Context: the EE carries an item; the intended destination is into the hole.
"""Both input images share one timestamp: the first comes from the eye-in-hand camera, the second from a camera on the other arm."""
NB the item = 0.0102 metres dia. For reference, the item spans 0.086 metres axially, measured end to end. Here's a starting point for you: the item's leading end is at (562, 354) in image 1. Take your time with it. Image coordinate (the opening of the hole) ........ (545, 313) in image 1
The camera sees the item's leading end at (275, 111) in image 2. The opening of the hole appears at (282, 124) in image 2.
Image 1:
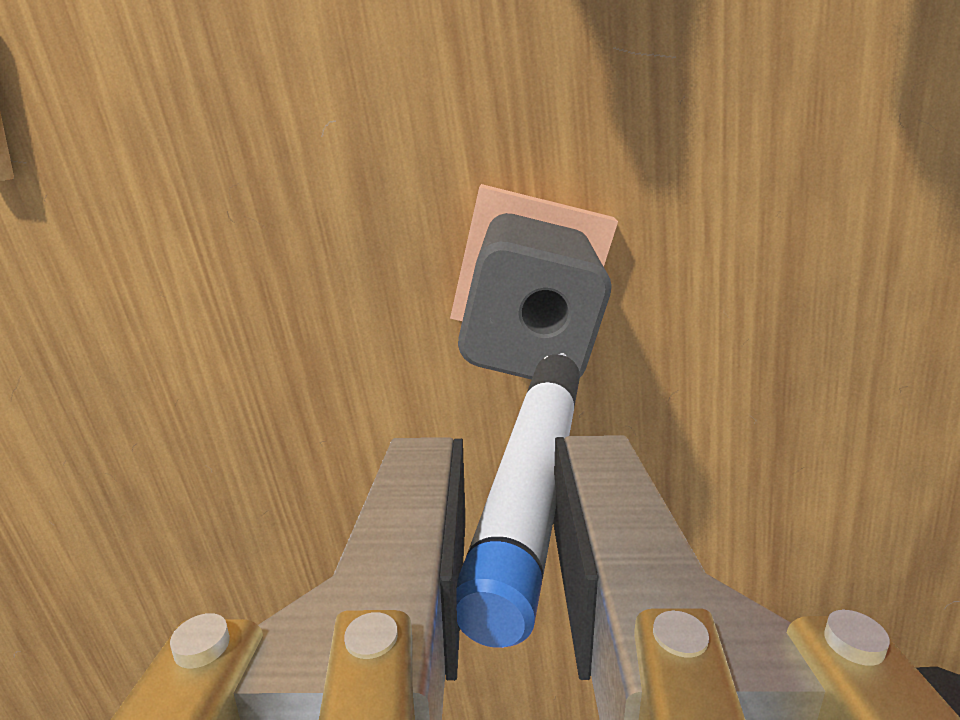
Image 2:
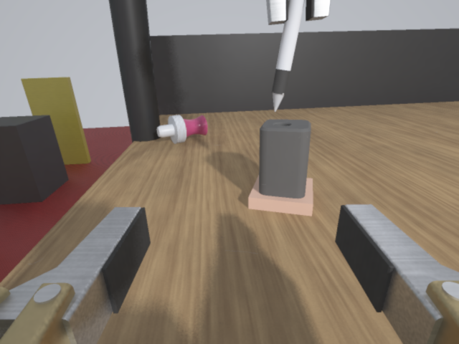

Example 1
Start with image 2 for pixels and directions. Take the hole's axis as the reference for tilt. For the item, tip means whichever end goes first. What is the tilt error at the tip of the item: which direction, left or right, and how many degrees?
Left, 9.0°
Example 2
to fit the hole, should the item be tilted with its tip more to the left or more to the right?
right
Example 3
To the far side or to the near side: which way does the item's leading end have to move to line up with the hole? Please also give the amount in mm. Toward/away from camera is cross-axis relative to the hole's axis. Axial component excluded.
7.5 mm to the near side
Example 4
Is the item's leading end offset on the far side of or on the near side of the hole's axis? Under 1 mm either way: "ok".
far side
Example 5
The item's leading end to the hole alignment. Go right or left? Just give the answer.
right
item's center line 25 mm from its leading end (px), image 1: (551, 397)
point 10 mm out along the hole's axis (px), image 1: (546, 325)
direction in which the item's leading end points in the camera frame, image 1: [0.23, -0.36, 0.90]
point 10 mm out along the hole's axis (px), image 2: (282, 110)
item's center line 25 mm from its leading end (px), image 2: (281, 75)
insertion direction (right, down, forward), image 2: [0.03, 0.92, 0.38]
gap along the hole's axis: 7.8 mm
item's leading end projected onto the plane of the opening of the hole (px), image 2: (274, 121)
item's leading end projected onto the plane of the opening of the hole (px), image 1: (561, 343)
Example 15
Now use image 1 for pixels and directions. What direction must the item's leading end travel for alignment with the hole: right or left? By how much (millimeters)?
3.0 mm left
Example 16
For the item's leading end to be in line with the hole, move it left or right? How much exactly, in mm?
3.0 mm left
